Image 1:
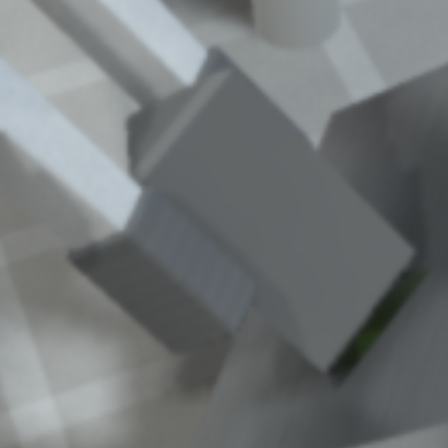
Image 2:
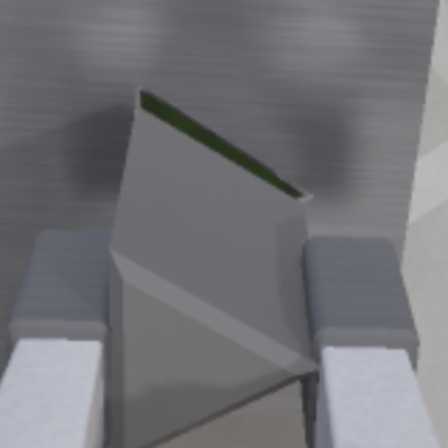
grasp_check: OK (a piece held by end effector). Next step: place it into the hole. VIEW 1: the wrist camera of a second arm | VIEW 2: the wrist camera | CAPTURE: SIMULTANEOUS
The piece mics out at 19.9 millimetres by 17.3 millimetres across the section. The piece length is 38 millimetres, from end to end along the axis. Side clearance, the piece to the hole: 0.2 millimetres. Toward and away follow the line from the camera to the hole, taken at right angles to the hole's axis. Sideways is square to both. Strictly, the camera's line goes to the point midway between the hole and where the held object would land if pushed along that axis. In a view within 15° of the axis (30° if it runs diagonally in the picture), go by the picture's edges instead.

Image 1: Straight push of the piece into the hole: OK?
No. Twist the piece 2° clockwise, as seen from its back end. Then guide it straight in.
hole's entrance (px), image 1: x=362, y=318
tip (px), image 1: x=353, y=310
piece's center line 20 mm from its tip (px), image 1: x=252, y=213
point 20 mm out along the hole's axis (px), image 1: x=261, y=221
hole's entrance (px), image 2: x=193, y=190
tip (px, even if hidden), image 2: x=192, y=197
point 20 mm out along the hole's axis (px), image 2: x=188, y=269
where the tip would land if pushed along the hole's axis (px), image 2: x=193, y=191
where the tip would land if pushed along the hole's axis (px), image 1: x=361, y=318
